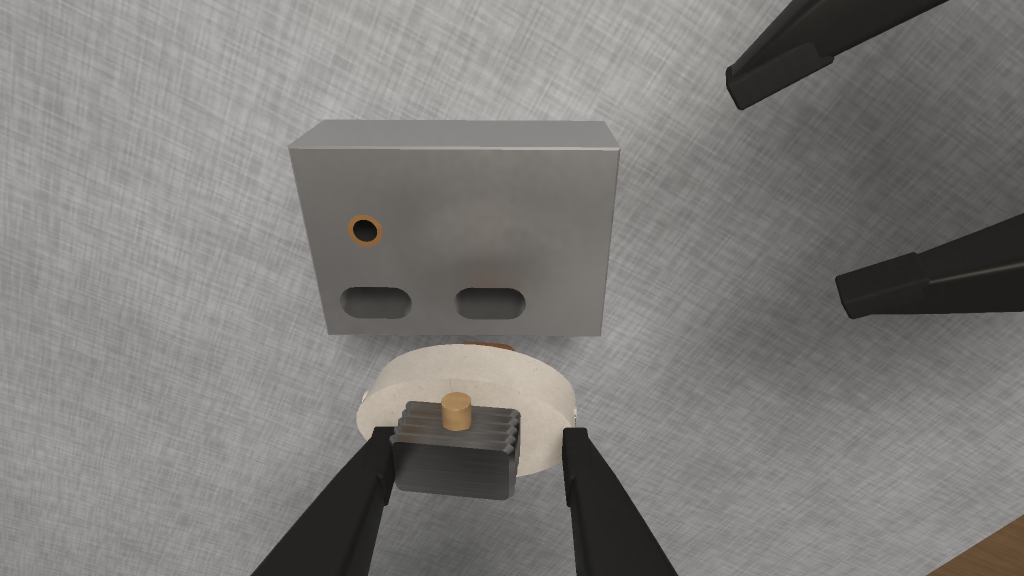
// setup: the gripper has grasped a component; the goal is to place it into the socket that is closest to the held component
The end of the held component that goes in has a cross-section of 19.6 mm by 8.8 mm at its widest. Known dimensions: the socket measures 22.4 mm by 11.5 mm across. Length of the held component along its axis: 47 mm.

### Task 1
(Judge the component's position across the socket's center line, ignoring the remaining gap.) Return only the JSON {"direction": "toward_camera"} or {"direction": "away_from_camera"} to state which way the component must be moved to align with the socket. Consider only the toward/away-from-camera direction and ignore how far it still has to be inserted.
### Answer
{"direction": "toward_camera"}
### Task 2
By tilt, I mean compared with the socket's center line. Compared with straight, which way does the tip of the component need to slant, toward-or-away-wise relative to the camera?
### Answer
Toward the camera
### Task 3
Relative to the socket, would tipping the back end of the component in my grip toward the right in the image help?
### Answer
Yes
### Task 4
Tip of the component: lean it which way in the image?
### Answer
Left
